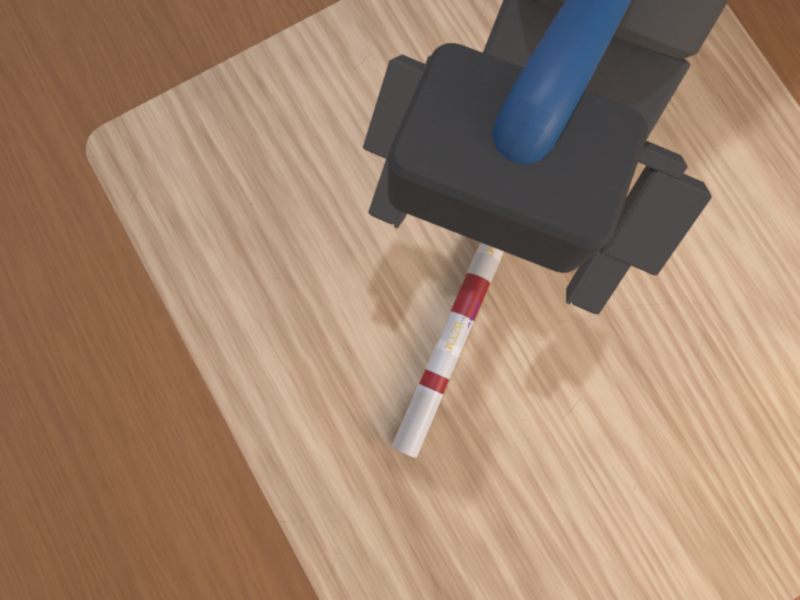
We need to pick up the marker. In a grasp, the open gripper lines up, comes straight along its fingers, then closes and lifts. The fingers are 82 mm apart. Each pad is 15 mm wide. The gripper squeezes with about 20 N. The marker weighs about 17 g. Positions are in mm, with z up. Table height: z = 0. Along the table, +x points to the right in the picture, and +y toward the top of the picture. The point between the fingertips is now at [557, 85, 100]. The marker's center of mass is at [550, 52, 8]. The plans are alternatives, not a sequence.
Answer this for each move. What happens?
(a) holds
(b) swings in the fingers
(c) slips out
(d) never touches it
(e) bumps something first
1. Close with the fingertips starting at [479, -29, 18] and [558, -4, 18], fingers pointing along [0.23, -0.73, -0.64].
c
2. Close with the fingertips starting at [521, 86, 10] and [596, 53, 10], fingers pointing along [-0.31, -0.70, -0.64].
a
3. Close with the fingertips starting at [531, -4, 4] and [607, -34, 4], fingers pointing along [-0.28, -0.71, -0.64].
e
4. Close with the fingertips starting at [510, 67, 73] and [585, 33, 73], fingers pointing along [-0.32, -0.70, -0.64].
d
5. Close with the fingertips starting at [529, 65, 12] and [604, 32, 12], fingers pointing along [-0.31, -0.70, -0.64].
a
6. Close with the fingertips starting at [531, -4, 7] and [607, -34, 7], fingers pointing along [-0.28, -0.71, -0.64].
e
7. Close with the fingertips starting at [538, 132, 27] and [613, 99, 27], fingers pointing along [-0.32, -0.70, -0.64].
d
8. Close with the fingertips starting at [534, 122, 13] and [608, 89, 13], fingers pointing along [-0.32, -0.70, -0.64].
a
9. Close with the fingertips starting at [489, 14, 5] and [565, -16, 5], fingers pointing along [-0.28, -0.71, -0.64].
e
